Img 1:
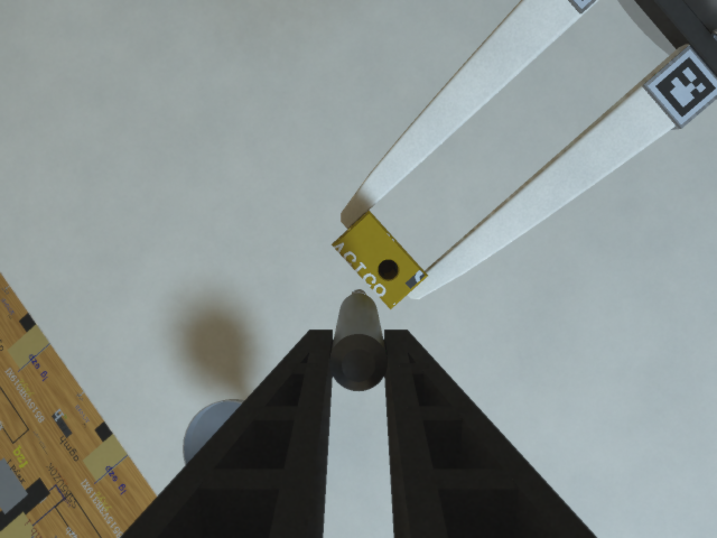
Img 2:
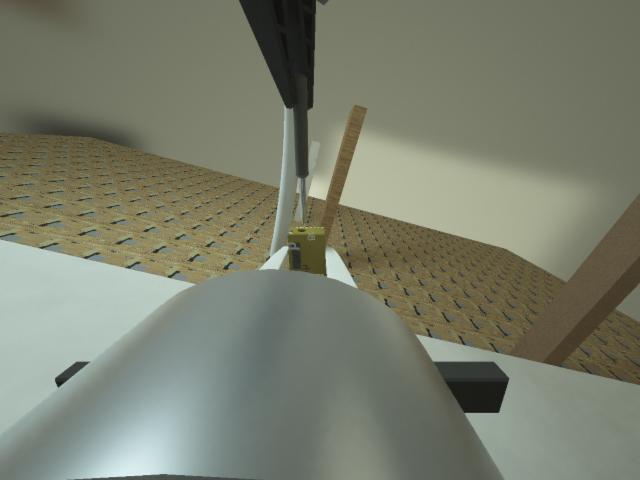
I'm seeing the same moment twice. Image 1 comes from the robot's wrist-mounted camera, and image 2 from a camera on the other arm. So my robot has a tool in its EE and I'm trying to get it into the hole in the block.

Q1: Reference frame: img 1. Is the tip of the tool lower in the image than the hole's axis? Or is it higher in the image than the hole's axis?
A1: lower
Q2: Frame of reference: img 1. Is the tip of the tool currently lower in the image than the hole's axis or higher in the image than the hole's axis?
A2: lower
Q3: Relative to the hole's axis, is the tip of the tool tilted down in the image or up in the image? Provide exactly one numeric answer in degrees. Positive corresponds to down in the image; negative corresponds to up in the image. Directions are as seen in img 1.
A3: 0.0
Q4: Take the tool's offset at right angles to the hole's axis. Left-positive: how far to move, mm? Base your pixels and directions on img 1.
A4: -8.8 mm
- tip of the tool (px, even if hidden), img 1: (358, 294)
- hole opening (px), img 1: (388, 269)
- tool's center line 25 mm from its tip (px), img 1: (358, 305)
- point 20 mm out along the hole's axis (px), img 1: (391, 275)
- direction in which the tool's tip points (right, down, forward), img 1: [0.00, -0.08, 1.00]
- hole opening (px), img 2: (302, 230)
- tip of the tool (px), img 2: (303, 224)
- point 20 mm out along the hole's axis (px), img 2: (301, 202)
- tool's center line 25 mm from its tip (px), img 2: (302, 192)
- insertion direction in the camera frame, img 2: [0.00, 0.92, 0.38]
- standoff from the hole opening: 0.2 mm
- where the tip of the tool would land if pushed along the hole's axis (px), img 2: (303, 225)
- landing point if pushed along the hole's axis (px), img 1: (358, 294)
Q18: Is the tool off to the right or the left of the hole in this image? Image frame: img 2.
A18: The right
